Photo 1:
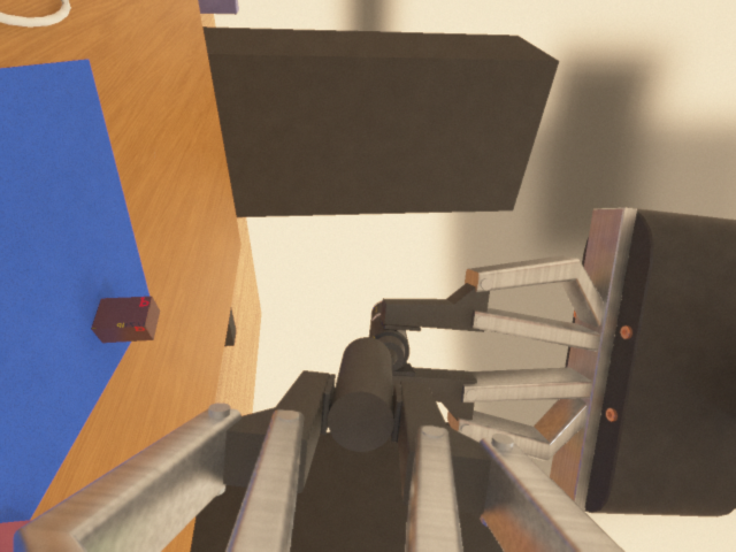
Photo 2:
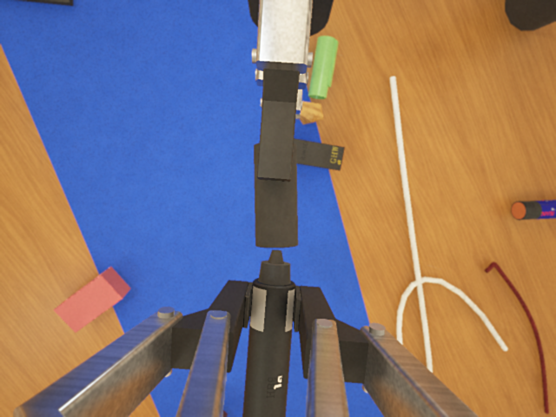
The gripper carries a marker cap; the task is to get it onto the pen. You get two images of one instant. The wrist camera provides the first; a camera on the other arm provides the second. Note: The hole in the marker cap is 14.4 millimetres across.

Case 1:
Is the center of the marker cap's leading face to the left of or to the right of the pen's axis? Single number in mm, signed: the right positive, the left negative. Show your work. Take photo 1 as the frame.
Leading end at [366, 360], pen at [389, 361]
Gap along the axis ≈ 1.0 mm
Pushed straight on, it lands at [366, 359]
Its miss has a component of 22.5 px to the left
Scale that way ≈ 2.74 px/mm
Offset = 22.5 / 2.74 = 8.2 mm
So: -8.2

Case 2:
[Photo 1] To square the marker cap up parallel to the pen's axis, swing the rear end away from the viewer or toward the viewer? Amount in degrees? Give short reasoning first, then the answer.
Leading end at [366, 360]
30 mm back along its center line: [362, 400]
If it were straight, that would be at [363, 391]
The difference has a component of 9.2 px away from the viewer
At about 3.26 px/mm, that's 9.2 / 3.26 = 2.8 mm
Its rear end leans asin(2.8 / 30) = 5° that way, so its leading end points toward the viewer
So: toward, 5 deg
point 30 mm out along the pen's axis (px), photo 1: [391, 393]
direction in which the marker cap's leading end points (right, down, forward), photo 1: [0.04, -0.21, 0.98]
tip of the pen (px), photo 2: [276, 250]
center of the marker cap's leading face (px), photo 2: [276, 245]
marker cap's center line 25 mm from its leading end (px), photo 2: [275, 185]
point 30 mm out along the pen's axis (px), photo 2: [282, 174]
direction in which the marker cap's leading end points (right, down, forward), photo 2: [0.02, 1.00, 0.00]
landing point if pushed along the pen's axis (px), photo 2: [276, 247]

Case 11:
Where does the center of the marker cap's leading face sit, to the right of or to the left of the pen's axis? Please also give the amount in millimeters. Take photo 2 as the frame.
left, 0.2 mm
